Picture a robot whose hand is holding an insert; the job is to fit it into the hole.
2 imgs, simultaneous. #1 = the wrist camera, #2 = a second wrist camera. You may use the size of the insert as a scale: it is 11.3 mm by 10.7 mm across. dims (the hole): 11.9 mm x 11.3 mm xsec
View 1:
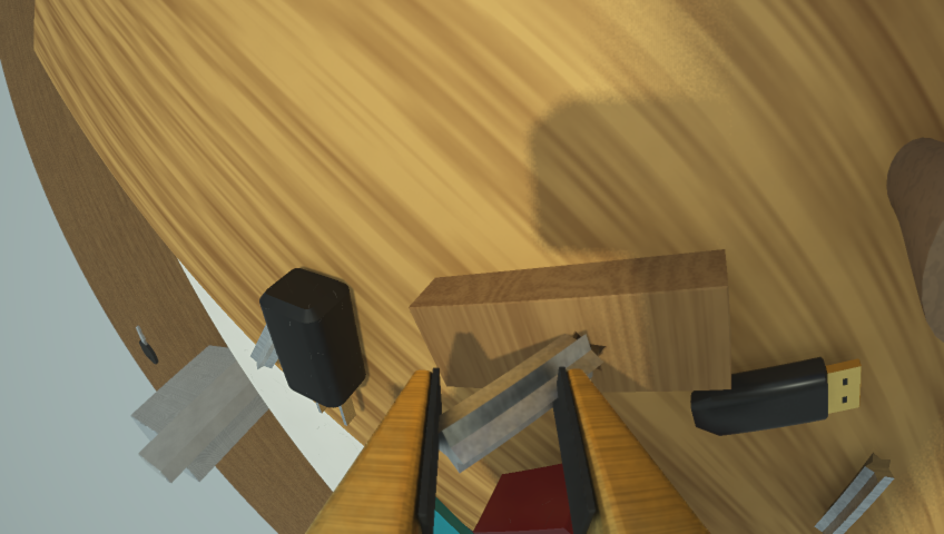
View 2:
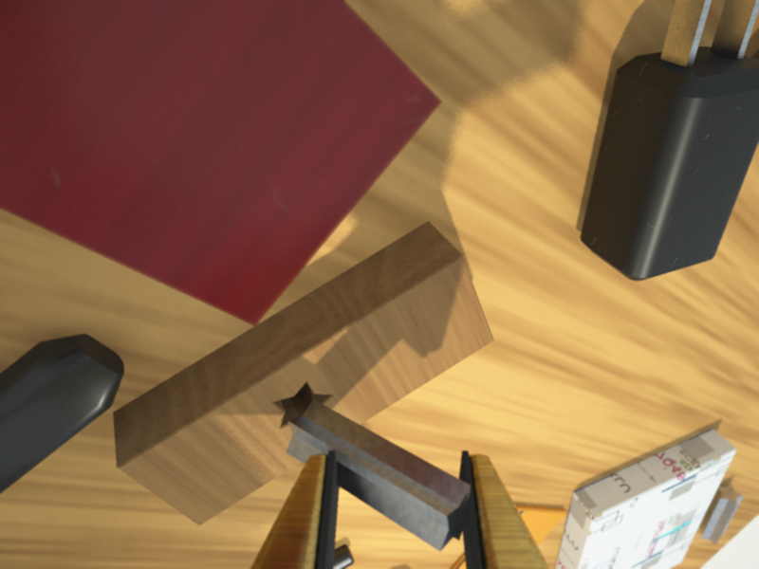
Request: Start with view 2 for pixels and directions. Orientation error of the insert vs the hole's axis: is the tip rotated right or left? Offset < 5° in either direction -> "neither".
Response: Left
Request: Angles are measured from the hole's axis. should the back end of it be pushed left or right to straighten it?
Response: left
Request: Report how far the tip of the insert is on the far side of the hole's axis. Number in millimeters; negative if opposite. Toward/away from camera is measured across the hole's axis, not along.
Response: 2.9
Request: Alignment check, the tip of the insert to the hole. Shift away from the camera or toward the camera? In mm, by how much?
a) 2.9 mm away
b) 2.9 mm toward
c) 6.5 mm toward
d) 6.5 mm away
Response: b
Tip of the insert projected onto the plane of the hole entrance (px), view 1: [586, 345]
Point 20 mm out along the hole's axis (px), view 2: [335, 486]
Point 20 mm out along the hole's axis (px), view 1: [555, 421]
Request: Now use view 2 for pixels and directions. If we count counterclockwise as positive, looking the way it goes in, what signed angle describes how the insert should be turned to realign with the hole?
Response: 20°
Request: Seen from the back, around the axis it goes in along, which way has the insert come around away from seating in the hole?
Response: Clockwise
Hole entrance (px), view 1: [581, 354]
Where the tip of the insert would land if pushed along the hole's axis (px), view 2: [300, 417]
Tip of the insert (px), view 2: [304, 427]
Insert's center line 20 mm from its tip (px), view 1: [511, 404]
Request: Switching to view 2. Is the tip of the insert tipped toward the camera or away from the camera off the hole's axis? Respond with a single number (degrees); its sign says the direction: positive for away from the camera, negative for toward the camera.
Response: 0
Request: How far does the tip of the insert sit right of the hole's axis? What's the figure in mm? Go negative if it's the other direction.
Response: -1.1
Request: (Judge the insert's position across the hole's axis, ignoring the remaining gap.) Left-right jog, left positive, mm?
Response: -1.1 mm
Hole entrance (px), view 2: [302, 406]
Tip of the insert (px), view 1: [583, 353]
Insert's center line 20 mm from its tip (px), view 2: [384, 474]
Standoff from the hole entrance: 2.7 mm
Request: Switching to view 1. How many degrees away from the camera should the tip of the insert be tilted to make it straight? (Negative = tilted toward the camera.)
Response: 9°
